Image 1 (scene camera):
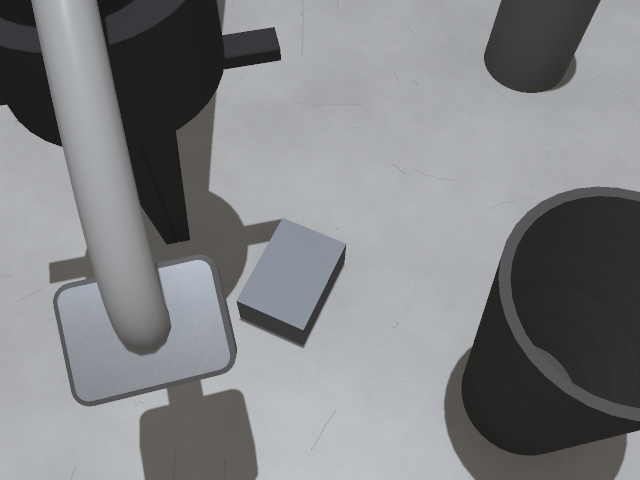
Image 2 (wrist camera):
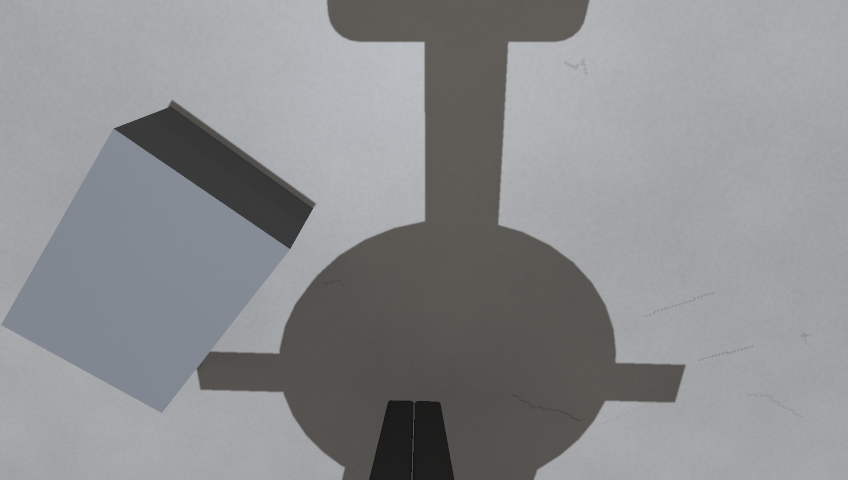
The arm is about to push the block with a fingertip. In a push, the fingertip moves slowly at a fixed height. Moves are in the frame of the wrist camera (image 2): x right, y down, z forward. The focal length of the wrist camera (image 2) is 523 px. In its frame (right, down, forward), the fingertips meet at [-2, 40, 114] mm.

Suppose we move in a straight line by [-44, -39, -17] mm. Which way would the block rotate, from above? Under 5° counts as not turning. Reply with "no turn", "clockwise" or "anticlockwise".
anticlockwise

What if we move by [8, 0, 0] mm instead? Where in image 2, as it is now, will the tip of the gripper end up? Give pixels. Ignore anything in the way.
[448, 421]

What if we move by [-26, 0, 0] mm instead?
[294, 423]

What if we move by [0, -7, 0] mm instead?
[413, 390]
